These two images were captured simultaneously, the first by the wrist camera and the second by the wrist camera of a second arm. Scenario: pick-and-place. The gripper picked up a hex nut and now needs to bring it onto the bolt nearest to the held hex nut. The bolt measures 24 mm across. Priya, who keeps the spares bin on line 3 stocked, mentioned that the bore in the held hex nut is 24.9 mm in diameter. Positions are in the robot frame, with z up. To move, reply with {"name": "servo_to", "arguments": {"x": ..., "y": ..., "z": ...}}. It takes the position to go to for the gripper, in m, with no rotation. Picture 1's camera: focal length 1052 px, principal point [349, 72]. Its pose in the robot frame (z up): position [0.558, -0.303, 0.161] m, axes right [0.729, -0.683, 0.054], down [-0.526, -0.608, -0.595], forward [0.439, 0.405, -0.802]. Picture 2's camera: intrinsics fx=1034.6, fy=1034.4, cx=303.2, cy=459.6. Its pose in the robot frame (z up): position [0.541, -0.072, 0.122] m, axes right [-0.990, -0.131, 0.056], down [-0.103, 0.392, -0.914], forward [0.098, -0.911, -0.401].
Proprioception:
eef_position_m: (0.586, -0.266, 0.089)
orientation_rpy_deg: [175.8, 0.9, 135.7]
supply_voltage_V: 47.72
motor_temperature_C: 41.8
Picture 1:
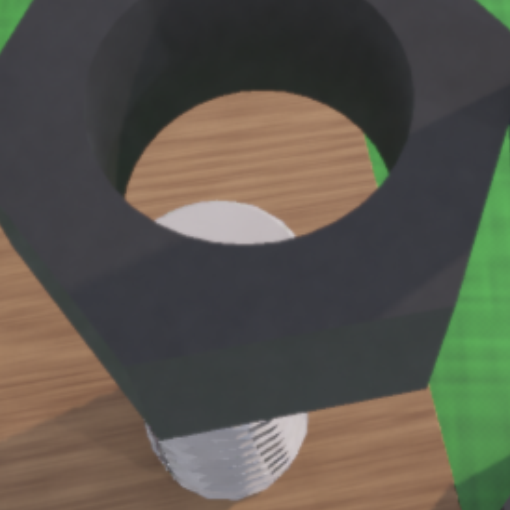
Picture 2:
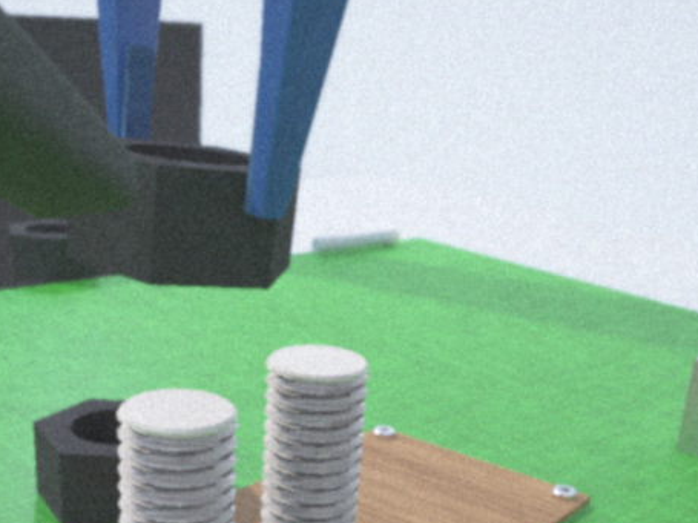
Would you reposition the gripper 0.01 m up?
{"name": "servo_to", "arguments": {"x": 0.586, "y": -0.266, "z": 0.099}}

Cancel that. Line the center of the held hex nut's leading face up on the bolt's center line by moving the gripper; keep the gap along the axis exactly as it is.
{"name": "servo_to", "arguments": {"x": 0.585, "y": -0.259, "z": 0.089}}
